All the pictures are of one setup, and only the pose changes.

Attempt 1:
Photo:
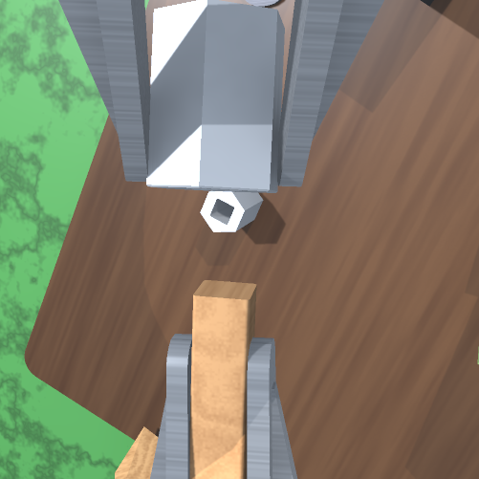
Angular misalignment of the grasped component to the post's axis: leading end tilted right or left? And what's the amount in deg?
1 deg left
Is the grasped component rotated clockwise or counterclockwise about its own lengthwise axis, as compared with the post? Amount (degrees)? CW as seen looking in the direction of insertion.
1 deg clockwise
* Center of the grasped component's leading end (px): [214, 190]

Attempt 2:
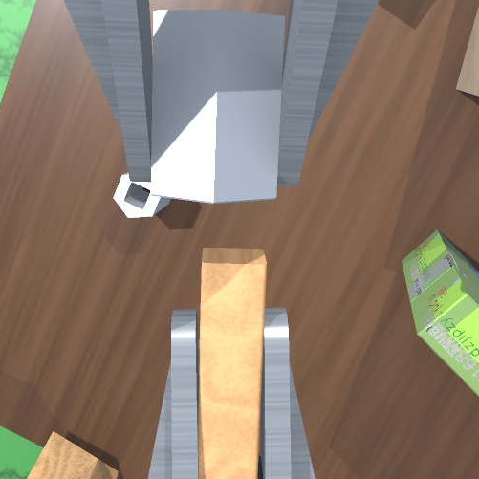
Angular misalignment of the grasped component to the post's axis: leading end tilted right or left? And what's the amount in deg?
0 deg
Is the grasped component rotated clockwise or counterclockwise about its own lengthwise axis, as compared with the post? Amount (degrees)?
0 deg
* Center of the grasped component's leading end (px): [214, 192]

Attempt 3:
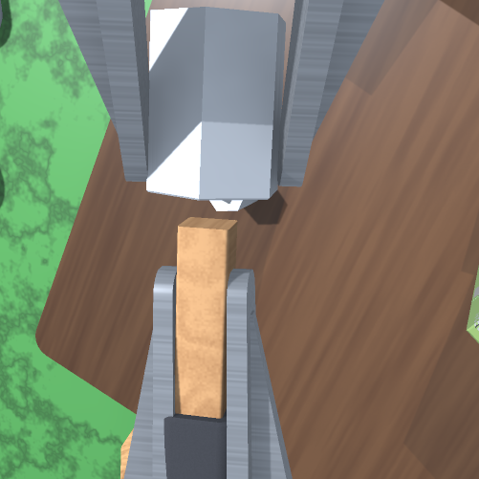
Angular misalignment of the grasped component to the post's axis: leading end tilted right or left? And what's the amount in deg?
0 deg
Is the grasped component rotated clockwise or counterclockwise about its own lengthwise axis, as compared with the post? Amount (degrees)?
0 deg
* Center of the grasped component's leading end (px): [214, 191]

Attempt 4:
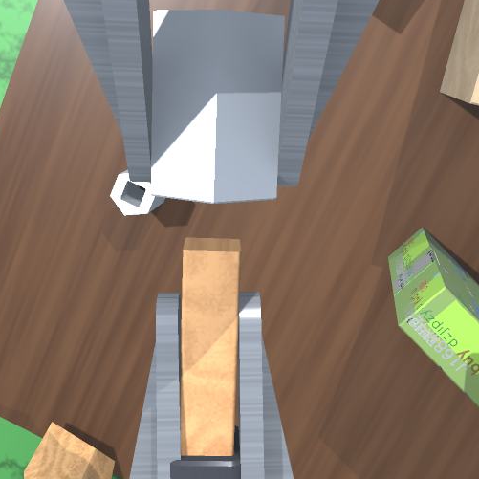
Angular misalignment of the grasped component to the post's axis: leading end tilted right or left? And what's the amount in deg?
0 deg
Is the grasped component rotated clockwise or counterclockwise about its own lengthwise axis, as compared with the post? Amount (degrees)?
0 deg
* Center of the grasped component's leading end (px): [214, 192]
